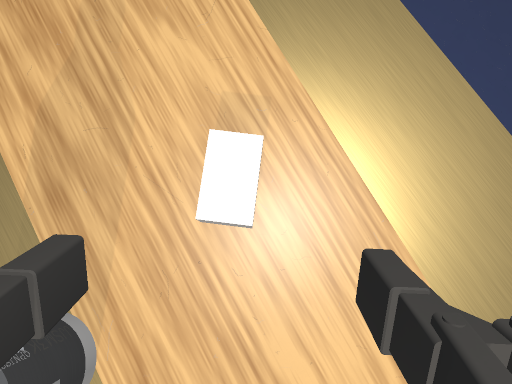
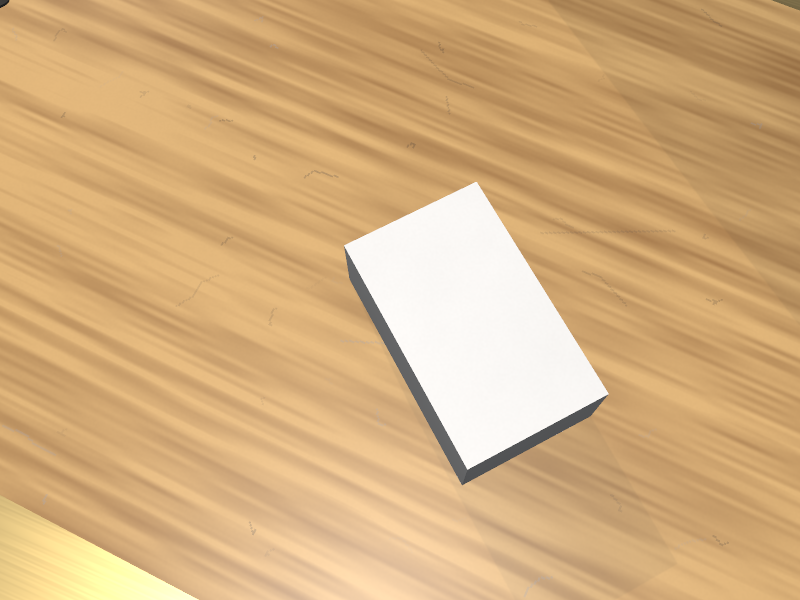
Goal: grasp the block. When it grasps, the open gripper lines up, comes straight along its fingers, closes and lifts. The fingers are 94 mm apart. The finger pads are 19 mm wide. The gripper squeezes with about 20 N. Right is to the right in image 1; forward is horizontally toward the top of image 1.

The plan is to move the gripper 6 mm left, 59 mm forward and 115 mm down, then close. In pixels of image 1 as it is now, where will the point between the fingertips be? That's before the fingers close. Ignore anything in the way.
[230, 177]

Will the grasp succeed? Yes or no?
Yes
